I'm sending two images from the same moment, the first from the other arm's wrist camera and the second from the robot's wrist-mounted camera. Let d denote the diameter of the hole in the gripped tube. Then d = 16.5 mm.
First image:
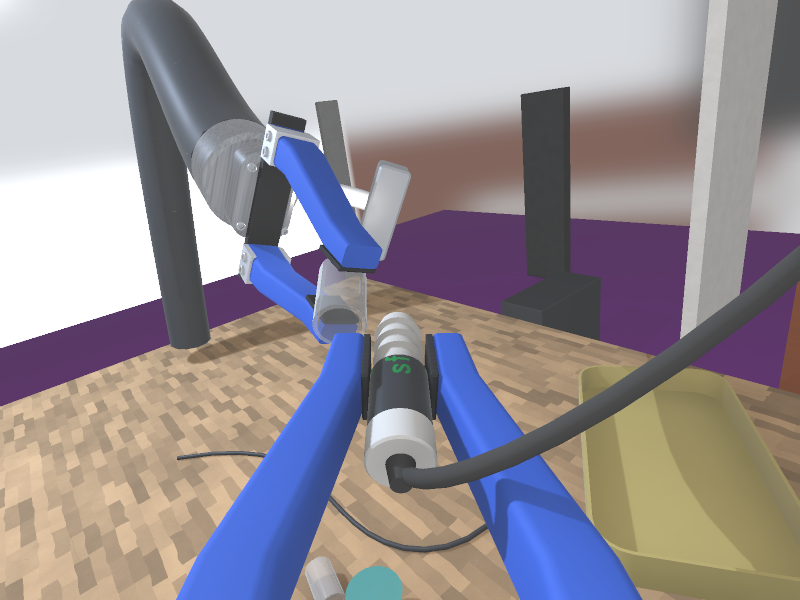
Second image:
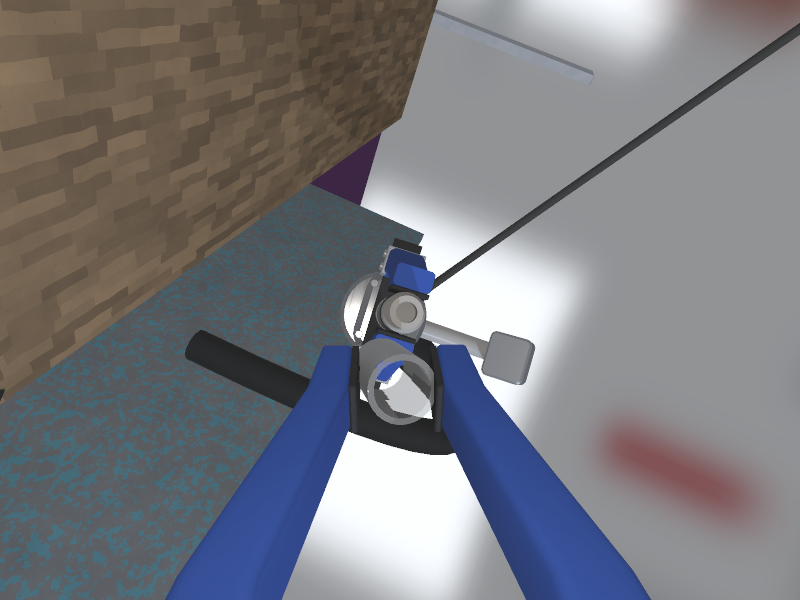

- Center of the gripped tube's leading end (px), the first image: [339, 325]
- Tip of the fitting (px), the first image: [397, 327]
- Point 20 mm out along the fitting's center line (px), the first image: [397, 299]
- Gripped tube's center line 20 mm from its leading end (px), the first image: [341, 293]
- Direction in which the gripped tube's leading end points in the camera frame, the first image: [0.04, 0.59, -0.80]
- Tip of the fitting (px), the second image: [406, 312]
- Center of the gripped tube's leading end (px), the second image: [380, 366]
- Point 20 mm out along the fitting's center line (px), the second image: [413, 311]
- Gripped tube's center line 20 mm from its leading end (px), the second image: [392, 378]
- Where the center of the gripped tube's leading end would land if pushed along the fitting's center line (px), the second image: [379, 364]
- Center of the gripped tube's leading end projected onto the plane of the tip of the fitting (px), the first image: [337, 336]

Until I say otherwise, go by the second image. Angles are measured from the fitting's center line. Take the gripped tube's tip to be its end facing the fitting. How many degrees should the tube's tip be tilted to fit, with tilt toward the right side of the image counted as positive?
7.0°

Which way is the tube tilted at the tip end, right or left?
Left

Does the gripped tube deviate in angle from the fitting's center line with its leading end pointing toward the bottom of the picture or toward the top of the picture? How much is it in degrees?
Up, 5.4 degrees

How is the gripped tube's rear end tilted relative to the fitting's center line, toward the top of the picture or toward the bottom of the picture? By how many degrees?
Down, 5.4 degrees

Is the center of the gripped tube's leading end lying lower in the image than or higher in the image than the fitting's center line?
Lower

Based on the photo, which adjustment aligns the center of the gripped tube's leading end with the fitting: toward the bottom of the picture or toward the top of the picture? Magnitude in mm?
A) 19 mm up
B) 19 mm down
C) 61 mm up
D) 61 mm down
A

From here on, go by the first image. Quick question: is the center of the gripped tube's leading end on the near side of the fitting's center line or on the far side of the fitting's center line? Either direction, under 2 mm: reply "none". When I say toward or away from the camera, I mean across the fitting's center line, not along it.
Far side
